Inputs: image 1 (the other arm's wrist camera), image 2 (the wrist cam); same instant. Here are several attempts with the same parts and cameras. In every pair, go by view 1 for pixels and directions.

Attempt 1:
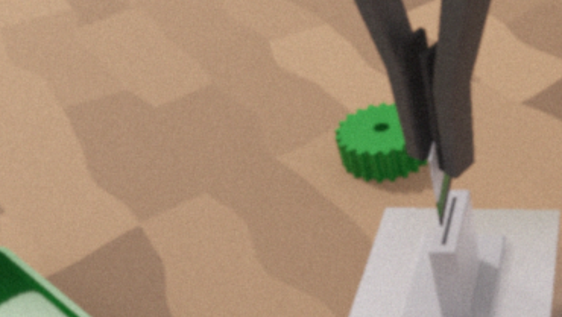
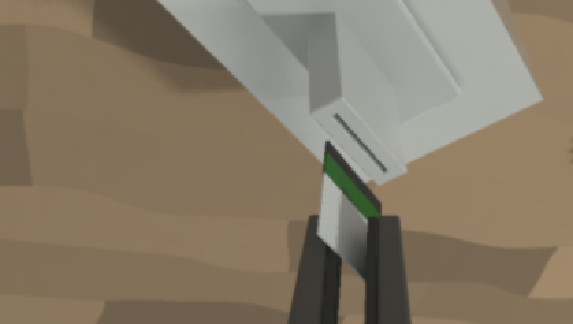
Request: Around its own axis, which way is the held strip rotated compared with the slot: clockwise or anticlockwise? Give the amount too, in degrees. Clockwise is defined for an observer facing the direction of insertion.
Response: 0 deg
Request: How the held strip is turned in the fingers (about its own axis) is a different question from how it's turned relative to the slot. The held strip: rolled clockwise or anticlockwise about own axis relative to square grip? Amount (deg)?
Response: Anticlockwise, 31 deg
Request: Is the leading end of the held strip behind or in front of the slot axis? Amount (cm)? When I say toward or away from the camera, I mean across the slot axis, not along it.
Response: In front, 0.3 cm
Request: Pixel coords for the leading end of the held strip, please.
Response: [446, 198]
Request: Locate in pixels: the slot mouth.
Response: [449, 219]
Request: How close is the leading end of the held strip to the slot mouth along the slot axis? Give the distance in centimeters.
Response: 1.0 cm

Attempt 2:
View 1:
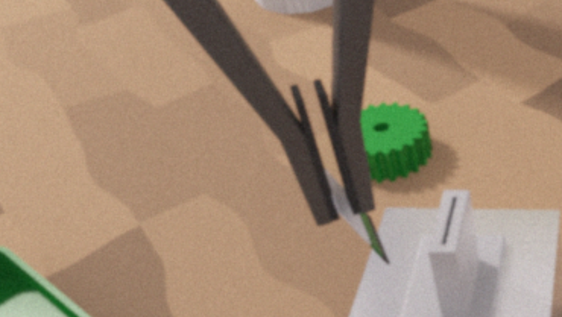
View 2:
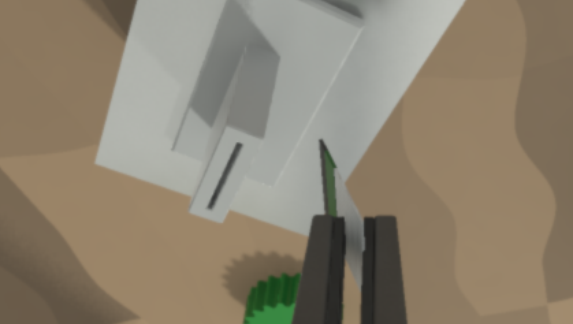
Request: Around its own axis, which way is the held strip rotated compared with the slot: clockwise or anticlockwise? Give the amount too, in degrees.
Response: Anticlockwise, 27 deg
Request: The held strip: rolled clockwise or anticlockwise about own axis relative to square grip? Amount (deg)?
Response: 0 deg
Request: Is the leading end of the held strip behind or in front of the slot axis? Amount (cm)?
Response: In front, 0.4 cm
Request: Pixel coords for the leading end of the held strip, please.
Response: [379, 240]
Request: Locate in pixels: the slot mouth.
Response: [449, 219]
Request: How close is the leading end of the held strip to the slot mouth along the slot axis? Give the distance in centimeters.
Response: 0.1 cm

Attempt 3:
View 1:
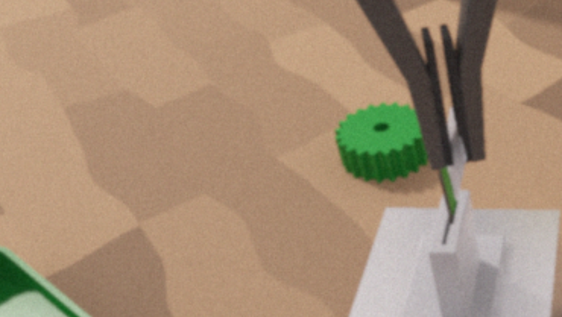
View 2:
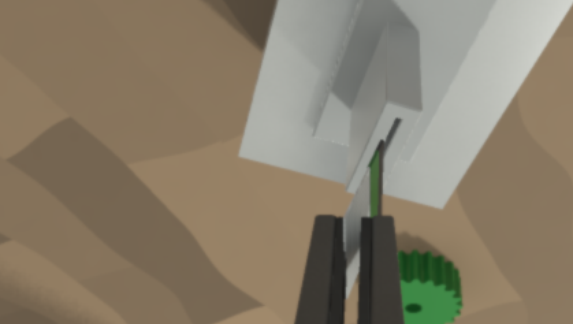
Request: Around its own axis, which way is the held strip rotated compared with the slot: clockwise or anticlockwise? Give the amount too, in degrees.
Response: Anticlockwise, 19 deg
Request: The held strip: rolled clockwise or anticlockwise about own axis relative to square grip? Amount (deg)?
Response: Clockwise, 1 deg
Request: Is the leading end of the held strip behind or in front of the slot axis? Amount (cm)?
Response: 0.0 cm
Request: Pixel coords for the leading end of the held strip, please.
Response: [445, 198]
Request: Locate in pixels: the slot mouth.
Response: [449, 219]
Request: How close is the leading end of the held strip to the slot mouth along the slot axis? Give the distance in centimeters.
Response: 0.8 cm

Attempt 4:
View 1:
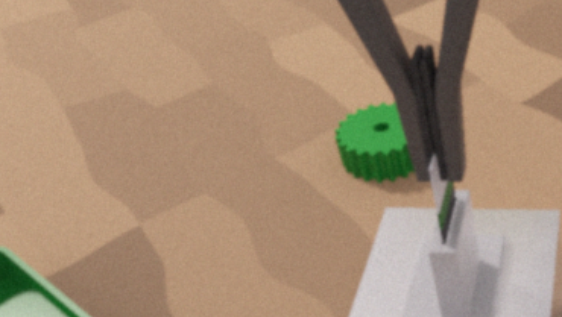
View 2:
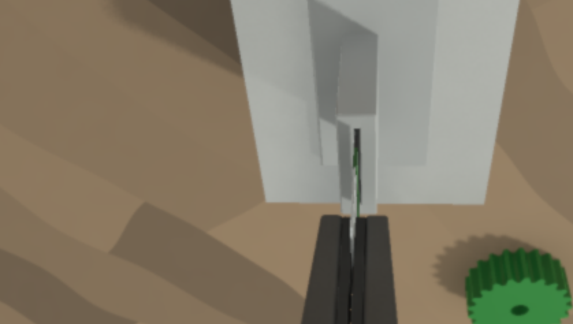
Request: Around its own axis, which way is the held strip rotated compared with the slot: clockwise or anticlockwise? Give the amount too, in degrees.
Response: 0 deg
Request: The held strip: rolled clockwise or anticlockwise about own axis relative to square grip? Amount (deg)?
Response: 0 deg
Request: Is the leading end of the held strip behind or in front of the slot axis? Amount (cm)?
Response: 0.0 cm
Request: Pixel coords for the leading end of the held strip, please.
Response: [448, 215]
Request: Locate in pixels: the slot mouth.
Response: [449, 219]
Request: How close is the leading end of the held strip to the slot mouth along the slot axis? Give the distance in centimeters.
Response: 0.2 cm

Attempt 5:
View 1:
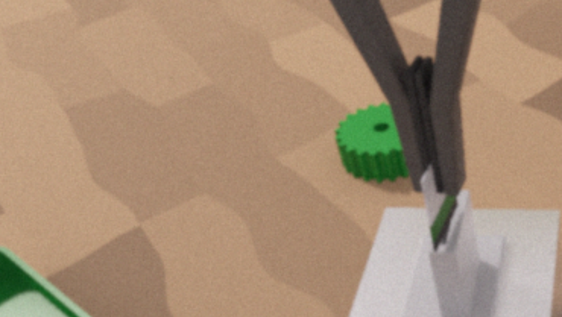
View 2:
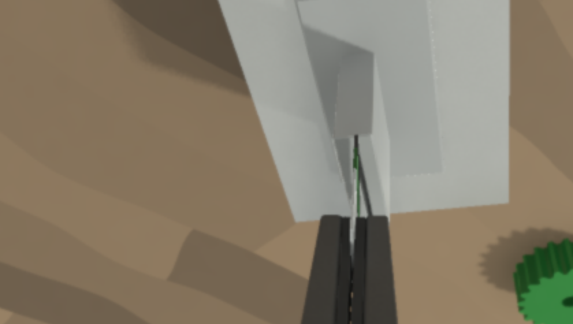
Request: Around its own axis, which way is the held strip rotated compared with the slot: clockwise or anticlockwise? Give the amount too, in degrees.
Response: Clockwise, 8 deg
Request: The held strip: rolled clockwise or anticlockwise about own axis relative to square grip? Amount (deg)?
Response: 0 deg
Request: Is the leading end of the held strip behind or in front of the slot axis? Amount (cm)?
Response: In front, 0.6 cm
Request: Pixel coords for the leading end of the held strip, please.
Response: [446, 227]
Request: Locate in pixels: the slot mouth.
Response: [449, 219]
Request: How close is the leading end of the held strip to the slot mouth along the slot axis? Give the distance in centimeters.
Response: 0.2 cm

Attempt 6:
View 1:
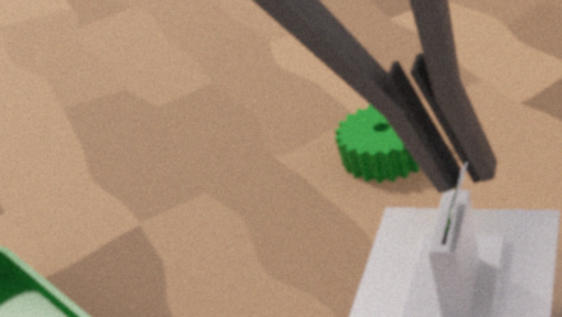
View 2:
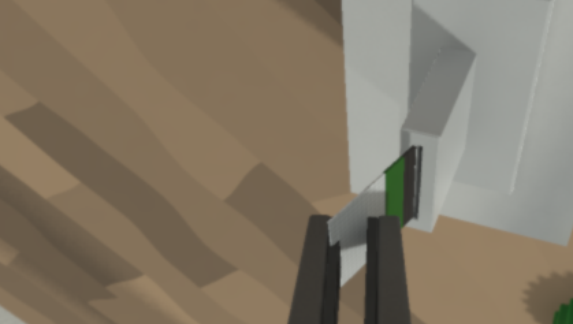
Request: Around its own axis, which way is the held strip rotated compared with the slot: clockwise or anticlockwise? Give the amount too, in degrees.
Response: 0 deg
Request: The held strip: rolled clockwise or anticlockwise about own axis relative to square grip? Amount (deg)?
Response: Anticlockwise, 1 deg
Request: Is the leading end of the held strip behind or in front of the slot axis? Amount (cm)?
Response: In front, 0.2 cm
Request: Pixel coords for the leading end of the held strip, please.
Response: [448, 219]
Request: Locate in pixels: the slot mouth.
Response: [449, 219]
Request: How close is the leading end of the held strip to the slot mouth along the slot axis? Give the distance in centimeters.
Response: 0.2 cm
